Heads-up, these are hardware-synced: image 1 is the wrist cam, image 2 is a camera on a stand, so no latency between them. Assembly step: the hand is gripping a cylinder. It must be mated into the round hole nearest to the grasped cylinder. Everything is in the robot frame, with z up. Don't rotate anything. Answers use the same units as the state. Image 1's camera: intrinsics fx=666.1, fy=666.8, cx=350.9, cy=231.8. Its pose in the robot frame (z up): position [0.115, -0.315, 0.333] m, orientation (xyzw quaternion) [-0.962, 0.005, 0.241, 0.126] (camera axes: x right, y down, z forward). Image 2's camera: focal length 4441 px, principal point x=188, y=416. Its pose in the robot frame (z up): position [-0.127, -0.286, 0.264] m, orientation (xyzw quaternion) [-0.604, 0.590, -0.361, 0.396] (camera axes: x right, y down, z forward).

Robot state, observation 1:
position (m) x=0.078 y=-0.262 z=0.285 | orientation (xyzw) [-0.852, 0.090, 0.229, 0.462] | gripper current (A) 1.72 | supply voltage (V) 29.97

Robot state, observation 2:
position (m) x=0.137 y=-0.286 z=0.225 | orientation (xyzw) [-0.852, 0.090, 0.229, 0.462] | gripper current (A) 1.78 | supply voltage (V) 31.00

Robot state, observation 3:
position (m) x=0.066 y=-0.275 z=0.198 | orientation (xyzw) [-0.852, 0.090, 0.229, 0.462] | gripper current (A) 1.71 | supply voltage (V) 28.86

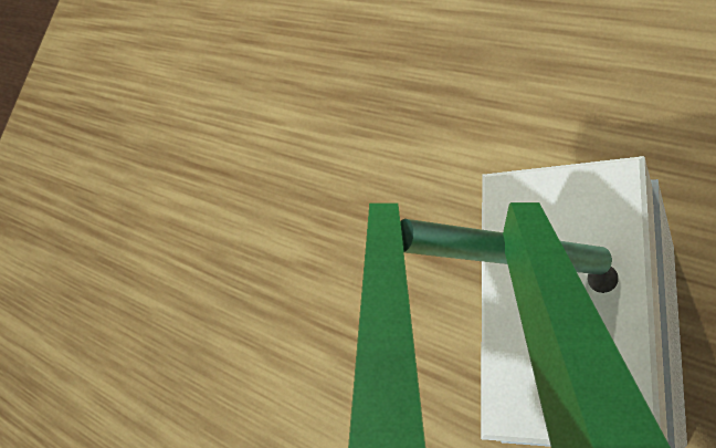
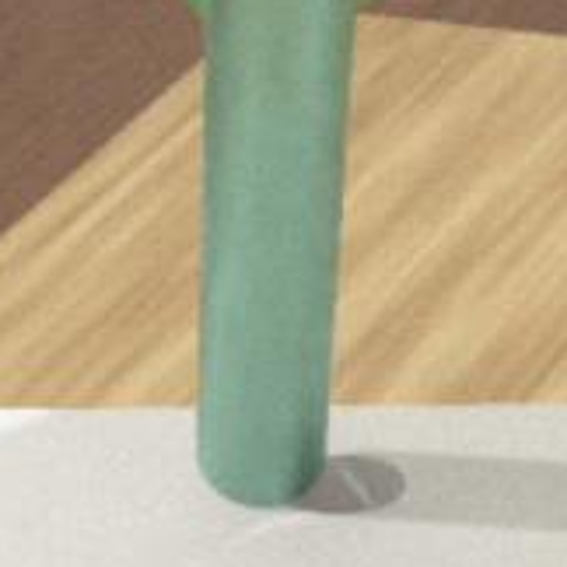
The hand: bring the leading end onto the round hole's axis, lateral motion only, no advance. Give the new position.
x=0.066 y=-0.279 z=0.198
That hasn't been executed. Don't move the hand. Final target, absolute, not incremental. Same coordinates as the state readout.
x=0.066 y=-0.275 z=0.198
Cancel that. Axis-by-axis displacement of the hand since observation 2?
x=-0.071 y=0.011 z=-0.027
